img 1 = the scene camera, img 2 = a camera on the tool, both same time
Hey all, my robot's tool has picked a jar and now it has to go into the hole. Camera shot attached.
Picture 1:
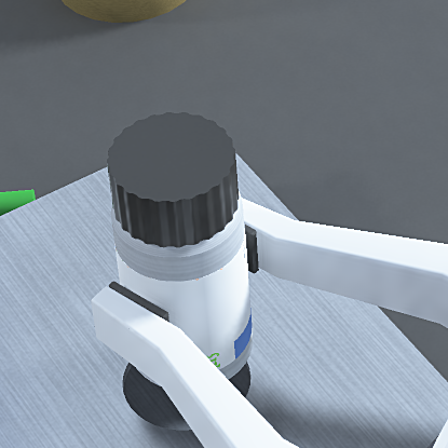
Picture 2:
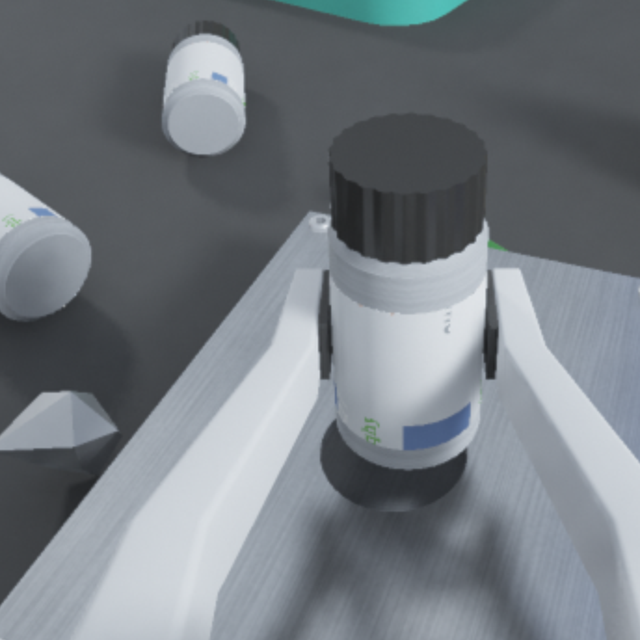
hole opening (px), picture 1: (186, 379)
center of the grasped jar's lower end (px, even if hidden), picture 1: (191, 349)
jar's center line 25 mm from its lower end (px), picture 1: (182, 265)
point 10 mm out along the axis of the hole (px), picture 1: (183, 347)
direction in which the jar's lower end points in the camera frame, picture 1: [0.05, 0.68, 0.73]
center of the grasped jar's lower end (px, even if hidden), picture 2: (407, 420)
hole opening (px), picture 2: (393, 449)
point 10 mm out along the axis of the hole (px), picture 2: (393, 407)
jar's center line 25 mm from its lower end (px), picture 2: (407, 306)
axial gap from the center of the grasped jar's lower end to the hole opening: 7.0 mm
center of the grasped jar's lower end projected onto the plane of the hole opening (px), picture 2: (407, 449)
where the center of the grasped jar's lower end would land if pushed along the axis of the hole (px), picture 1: (194, 371)
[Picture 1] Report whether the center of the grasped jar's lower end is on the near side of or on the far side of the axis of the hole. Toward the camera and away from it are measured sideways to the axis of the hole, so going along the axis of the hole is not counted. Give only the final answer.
far side
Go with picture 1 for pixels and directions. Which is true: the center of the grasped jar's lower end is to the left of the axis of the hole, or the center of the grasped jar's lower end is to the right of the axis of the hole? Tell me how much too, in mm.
1.7 mm right
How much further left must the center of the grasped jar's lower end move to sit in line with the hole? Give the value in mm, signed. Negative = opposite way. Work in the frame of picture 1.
1.7
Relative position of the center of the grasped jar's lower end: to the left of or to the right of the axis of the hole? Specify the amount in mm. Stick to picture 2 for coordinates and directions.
2.5 mm right
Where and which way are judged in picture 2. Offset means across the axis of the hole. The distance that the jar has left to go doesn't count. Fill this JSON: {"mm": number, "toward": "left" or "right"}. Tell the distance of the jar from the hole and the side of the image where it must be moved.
{"mm": 2.5, "toward": "left"}
